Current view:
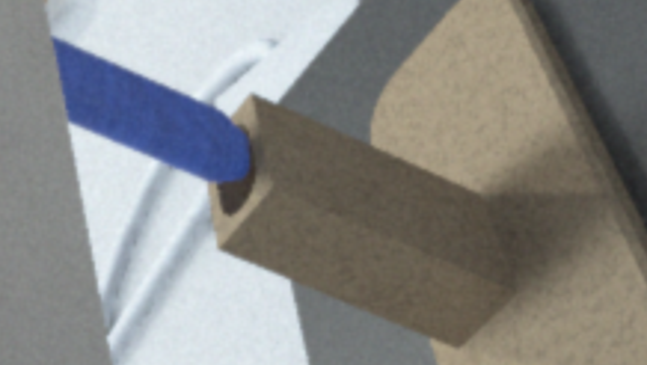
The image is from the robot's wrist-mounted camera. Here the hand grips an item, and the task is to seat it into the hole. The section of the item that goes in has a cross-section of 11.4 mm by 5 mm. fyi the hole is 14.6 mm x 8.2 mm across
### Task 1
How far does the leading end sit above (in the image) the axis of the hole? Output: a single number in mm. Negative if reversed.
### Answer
1.8
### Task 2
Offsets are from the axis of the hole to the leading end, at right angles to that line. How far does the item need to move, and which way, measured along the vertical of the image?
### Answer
1.8 mm toward the bottom
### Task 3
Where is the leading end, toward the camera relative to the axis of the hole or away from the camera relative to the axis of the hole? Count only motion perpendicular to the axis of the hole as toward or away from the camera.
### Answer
toward
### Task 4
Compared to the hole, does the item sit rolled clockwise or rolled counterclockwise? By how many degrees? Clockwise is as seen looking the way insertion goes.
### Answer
clockwise, 7°
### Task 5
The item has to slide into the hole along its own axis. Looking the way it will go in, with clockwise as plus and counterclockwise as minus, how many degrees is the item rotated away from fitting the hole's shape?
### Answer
+7°
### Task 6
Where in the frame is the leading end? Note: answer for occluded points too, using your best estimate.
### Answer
x=241, y=157
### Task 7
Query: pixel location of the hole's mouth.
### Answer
x=234, y=169
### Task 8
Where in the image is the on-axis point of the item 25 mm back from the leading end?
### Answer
x=73, y=84
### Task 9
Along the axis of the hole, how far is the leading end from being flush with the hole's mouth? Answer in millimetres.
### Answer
0.9 mm
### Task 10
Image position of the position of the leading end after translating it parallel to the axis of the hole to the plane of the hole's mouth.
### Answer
x=247, y=159
